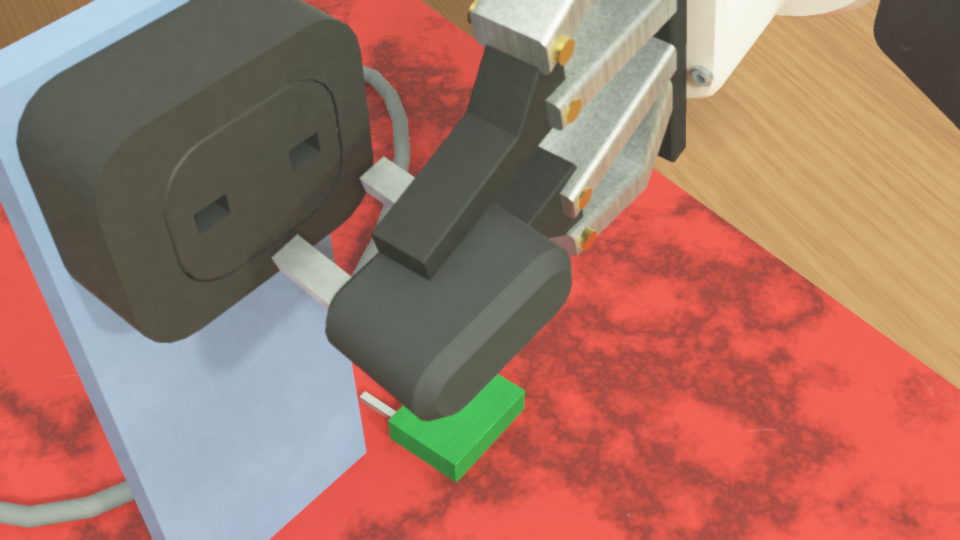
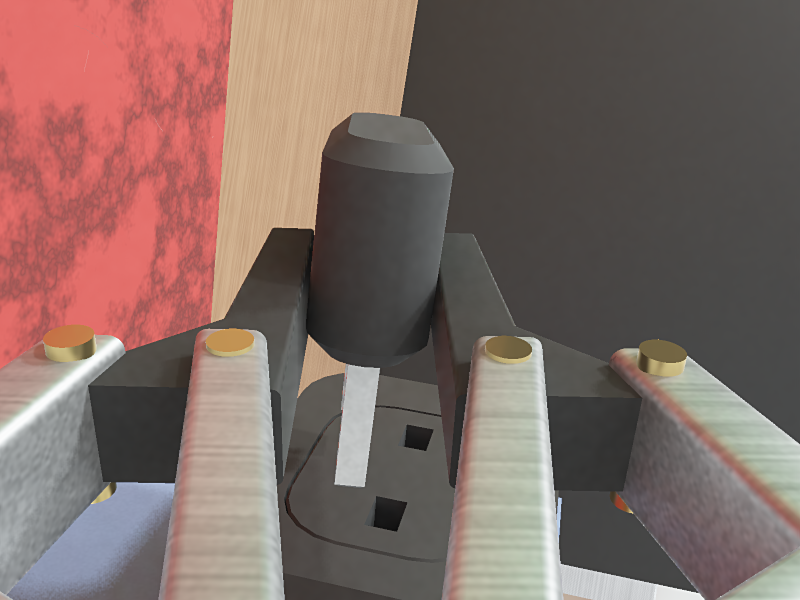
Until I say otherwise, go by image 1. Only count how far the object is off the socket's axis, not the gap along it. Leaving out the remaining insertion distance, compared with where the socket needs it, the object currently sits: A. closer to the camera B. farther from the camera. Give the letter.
B
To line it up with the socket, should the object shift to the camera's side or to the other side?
the camera's side
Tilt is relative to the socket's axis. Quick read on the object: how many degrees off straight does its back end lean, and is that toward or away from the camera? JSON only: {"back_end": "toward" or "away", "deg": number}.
{"back_end": "toward", "deg": 4}
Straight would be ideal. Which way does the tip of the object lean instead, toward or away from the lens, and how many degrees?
Away from the lens, 4°
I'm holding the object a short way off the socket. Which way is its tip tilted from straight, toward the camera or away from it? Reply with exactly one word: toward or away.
away
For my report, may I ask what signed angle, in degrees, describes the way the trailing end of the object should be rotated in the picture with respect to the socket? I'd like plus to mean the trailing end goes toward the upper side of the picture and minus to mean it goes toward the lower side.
+3°
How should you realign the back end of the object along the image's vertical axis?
Tilt it up
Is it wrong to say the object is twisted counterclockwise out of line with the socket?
No
